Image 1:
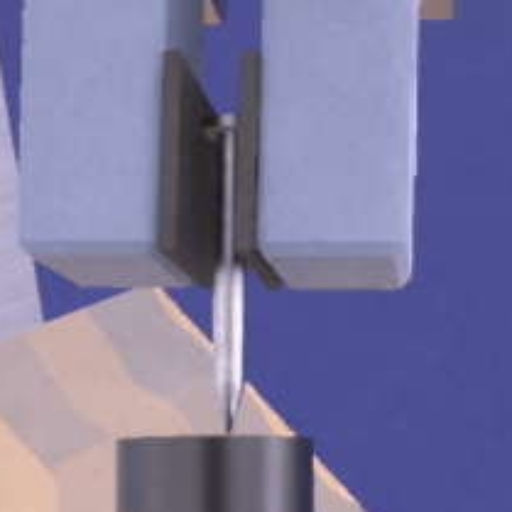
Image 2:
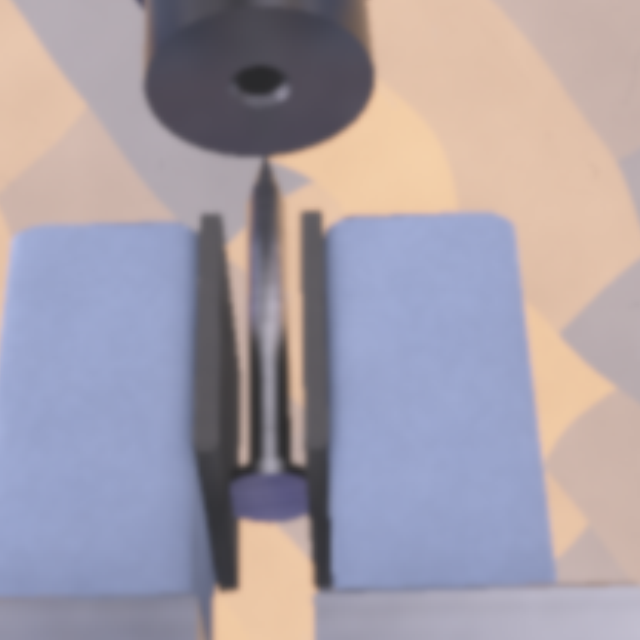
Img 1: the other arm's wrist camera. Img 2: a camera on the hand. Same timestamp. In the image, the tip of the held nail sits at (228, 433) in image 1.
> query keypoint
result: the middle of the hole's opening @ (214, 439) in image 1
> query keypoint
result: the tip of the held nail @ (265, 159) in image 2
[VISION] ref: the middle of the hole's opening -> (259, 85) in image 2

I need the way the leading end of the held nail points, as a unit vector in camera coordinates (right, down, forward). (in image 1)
[-0.01, 1.00, 0.01]

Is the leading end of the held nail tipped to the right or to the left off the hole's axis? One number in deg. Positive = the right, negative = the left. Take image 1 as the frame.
-1.2

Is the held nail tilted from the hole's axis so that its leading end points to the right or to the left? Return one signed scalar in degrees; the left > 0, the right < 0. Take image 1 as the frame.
1.2

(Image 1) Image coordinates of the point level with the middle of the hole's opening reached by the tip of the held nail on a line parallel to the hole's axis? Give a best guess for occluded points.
(228, 442)

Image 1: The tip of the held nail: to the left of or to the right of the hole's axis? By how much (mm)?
1.2 mm right

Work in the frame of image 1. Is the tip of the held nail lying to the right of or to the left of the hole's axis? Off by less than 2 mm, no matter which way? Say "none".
none

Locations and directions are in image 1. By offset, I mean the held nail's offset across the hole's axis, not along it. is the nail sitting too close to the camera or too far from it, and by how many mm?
too far from the camera, 7.5 mm

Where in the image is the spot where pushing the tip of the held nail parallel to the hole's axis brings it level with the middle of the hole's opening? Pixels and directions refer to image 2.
(265, 150)

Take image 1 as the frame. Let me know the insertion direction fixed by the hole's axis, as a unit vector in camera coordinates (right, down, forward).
[0.01, 1.00, -0.02]

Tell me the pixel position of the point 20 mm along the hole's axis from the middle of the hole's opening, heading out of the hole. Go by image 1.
(212, 207)

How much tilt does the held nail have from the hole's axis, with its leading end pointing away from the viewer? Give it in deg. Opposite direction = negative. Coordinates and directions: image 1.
2.0

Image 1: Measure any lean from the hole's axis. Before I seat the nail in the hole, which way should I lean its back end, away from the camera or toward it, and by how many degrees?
Away from the camera, by 2.0 degrees.

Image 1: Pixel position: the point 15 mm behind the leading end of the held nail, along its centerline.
(230, 269)

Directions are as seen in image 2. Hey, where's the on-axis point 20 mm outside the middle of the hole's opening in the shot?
(271, 320)

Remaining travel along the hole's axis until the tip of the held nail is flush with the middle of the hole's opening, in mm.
0.8 mm

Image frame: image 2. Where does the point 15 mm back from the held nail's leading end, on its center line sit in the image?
(268, 324)
